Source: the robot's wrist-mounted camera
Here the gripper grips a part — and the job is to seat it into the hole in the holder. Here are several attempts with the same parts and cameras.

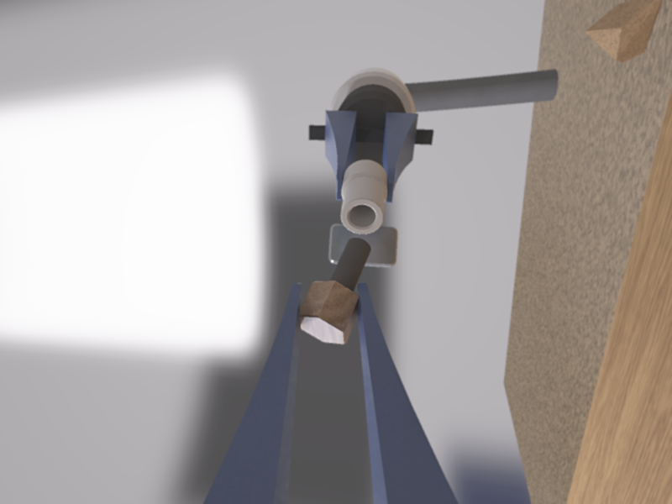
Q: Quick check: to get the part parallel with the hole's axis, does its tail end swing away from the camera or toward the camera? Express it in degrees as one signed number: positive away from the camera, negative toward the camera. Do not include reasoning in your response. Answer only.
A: -16

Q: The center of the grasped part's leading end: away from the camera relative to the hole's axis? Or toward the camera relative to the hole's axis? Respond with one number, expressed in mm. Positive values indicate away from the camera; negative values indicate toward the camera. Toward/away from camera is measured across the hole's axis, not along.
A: 2

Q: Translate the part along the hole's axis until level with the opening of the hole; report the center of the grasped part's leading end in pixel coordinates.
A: (362, 222)

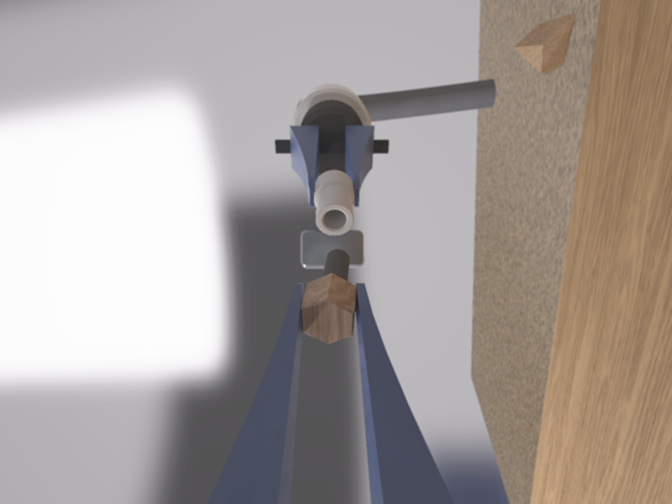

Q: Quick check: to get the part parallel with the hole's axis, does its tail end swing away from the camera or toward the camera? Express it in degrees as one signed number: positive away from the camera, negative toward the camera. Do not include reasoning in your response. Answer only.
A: 6

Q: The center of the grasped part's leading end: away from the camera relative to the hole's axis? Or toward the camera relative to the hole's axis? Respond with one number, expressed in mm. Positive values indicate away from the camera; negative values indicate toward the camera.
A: -1

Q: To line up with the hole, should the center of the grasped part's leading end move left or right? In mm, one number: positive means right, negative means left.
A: -1

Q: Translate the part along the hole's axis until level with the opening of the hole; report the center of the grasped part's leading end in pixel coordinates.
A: (336, 218)

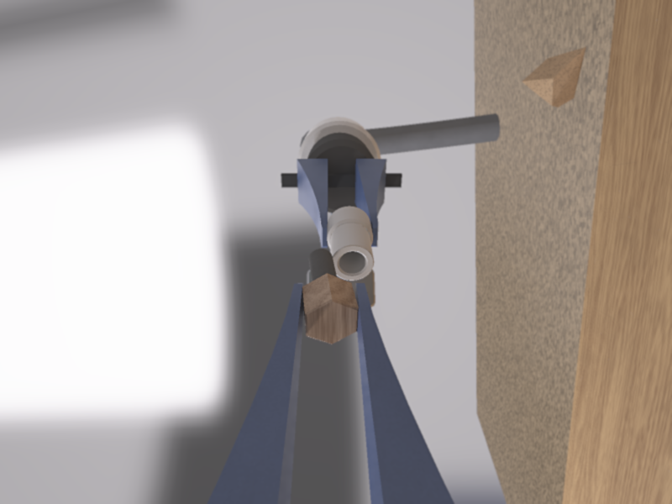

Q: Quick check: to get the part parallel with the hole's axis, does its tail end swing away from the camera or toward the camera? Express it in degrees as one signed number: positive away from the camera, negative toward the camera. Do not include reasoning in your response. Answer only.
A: 0

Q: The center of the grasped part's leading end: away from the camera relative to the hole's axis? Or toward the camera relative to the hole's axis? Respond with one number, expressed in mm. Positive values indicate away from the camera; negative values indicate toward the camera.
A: -4

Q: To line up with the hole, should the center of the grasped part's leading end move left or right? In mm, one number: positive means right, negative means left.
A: 13

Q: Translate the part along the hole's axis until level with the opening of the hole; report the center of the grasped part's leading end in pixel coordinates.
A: (320, 256)

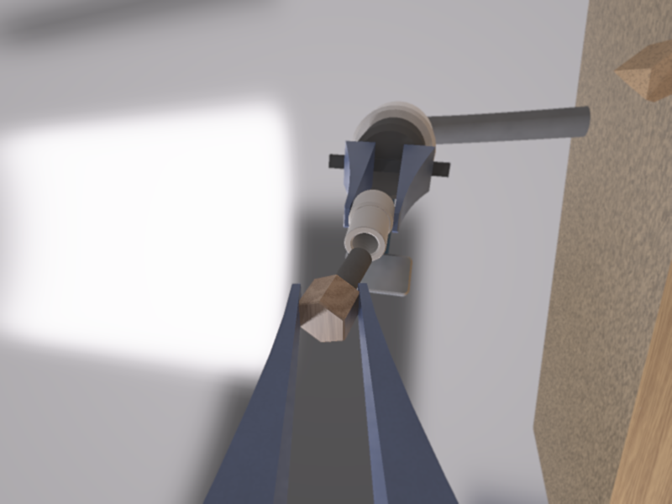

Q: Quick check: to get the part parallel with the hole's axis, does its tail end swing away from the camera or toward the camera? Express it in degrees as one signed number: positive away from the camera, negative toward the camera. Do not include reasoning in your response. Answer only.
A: -4

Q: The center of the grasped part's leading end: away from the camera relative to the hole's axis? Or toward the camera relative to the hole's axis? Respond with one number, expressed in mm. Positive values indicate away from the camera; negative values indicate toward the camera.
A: -2

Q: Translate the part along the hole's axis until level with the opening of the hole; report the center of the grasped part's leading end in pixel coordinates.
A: (365, 241)
